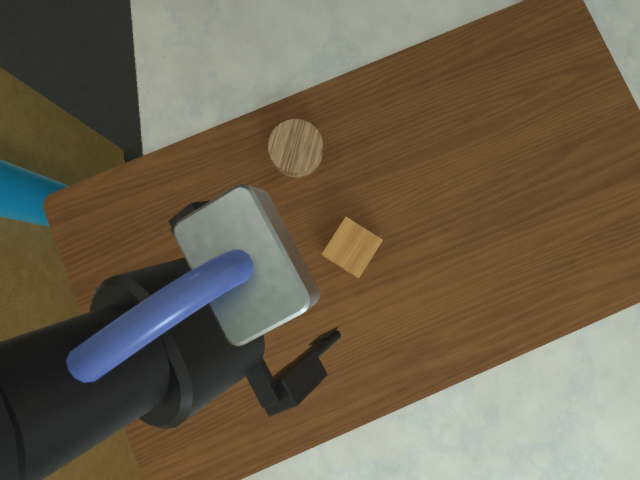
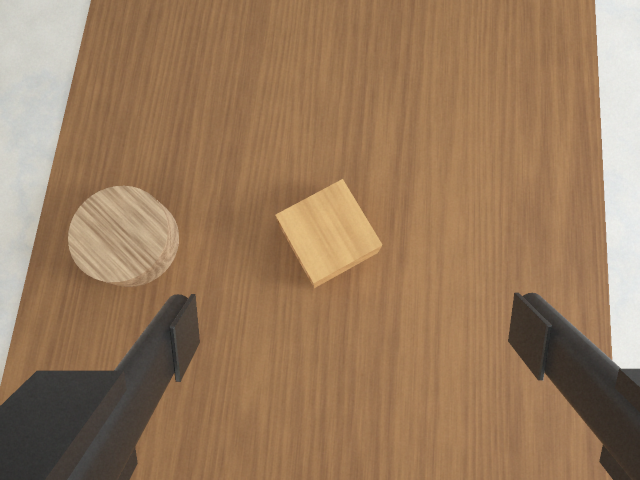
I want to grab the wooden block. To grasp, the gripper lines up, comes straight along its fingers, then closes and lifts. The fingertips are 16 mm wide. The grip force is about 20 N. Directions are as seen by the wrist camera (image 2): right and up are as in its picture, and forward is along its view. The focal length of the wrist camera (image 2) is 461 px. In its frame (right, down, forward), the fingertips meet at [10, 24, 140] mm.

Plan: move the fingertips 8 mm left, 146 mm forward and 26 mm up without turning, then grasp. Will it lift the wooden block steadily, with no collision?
No

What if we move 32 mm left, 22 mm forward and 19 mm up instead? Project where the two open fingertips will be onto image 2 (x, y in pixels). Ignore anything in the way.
[124, 253] and [393, 251]

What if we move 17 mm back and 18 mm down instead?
[180, 395] and [537, 394]
